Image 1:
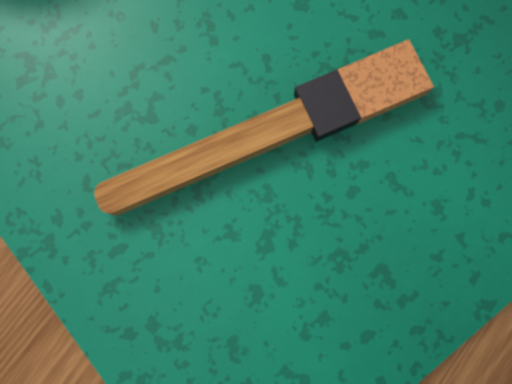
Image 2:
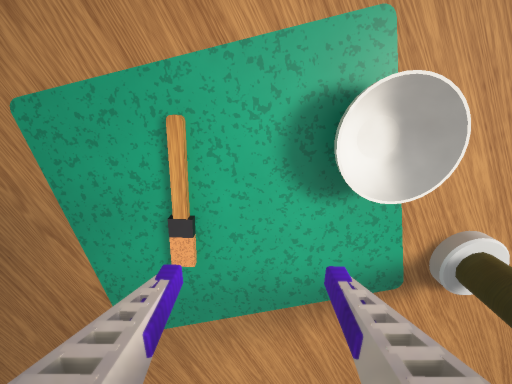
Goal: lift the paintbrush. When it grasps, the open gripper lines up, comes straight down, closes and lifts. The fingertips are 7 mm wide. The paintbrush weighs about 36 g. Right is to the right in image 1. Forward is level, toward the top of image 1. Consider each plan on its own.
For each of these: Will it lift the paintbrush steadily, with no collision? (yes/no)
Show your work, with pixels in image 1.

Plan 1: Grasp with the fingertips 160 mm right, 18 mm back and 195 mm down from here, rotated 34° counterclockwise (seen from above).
Open fingertips: [363, 27] and [454, 76]
Their height above the table: 7 mm
Way in: clear.
The fingers overlap it by 5 mm from their tips.
They meet a corner or a slope.
That's too steep for friction to hold.
Answer: no

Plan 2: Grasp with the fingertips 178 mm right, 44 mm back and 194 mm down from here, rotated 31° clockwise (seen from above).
Open fingertips: [441, 143] and [445, 44]
Their height above the table: 8 mm
Way in: clear.
Between the pads: nothing. They close 4 mm to the side of it.
Answer: no
